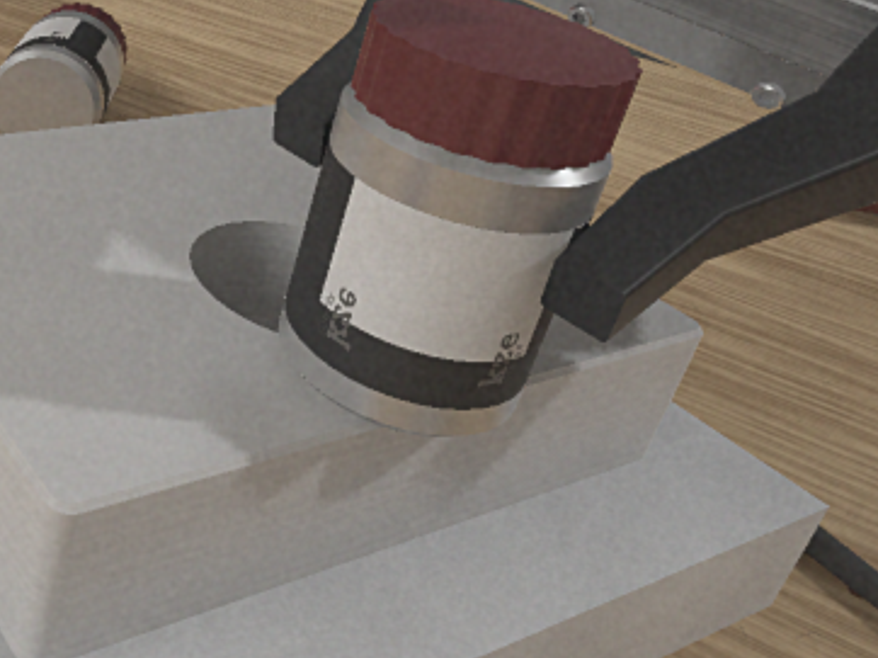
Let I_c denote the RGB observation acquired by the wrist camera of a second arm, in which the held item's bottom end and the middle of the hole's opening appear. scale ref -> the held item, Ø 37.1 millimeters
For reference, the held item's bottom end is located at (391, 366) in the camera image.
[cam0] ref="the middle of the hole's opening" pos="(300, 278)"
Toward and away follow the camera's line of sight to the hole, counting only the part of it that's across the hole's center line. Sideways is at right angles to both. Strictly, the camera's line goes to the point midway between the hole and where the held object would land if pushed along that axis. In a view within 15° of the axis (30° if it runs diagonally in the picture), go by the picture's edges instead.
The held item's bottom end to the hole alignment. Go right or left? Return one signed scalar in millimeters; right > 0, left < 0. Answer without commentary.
-18.2
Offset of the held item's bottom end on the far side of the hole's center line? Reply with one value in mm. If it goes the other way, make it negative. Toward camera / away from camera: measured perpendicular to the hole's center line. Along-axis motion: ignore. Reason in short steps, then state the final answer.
Leading end at (391, 366), hole at (300, 278)
Gap along the axis ≈ 0.5 mm
Pushed straight in, it lands at (390, 368)
Its miss has a component of 56.0 px towards the camera
Scale that way ≈ 2.93 px/mm
Offset = 56.0 / 2.93 = 19.1 mm
Answer: -19.1
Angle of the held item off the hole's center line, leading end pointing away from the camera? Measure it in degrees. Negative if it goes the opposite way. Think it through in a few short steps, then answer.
If it were straight, the held item would be seen about 58° from end-on
It's seen about 57° from end-on
Its top leans 58 - 57 = 1° towards the camera, so its leading end points away from the camera
Answer: 1
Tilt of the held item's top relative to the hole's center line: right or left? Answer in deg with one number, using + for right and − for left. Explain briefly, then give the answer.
Leading end at (391, 366)
50 mm back along its center line: (484, 87)
If it were straight, that would be at (487, 86)
The difference has a component of 3.2 px left
At about 7.62 px/mm, that's 3.2 / 7.62 = 0.4 mm
Its top leans asin(0.4 / 50) = 0° that way
Answer: 0
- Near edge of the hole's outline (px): (278, 333)
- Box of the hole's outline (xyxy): [189, 221, 415, 346]
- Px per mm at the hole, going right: 5.8
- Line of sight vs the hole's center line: 61 degrees
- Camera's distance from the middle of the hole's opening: 21.5 cm
